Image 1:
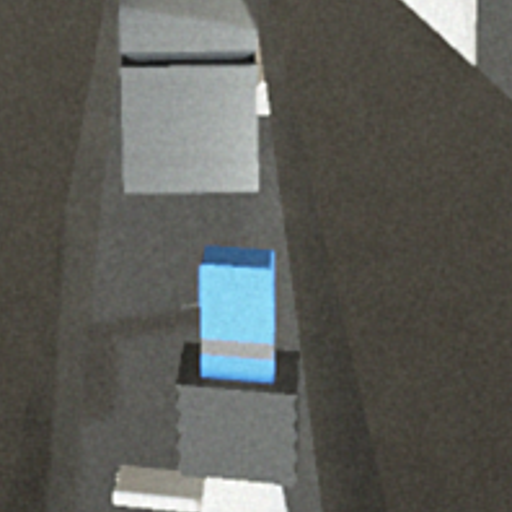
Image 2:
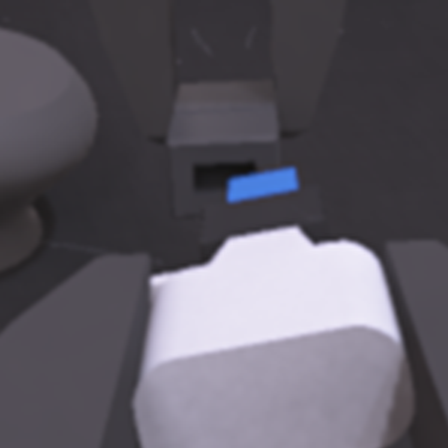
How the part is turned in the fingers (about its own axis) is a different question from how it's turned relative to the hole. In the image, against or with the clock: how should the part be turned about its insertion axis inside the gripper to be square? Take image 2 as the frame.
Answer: with the clock
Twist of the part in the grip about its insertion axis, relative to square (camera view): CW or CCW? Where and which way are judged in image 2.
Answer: CCW
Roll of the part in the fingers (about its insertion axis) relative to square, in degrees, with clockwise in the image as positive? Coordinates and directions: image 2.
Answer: -8°
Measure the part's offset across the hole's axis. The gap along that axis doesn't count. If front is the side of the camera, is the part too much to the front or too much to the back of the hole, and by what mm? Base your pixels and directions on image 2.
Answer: Too much to the front, 2 mm.
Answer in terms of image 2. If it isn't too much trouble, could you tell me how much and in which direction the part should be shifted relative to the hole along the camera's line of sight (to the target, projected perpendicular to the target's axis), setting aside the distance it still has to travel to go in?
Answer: 2 mm away from the camera
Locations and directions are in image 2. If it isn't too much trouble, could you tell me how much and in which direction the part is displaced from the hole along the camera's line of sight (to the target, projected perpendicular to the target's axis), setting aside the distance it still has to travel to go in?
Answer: 2 mm toward the camera
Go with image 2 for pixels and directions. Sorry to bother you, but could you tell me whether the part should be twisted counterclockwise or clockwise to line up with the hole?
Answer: Clockwise
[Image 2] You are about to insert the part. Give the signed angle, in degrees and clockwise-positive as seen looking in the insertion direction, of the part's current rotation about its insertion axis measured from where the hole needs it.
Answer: -8°
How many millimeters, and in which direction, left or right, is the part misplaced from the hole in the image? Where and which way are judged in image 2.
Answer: 5 mm, right
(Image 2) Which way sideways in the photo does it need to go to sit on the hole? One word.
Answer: left
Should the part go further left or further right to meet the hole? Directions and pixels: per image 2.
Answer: left
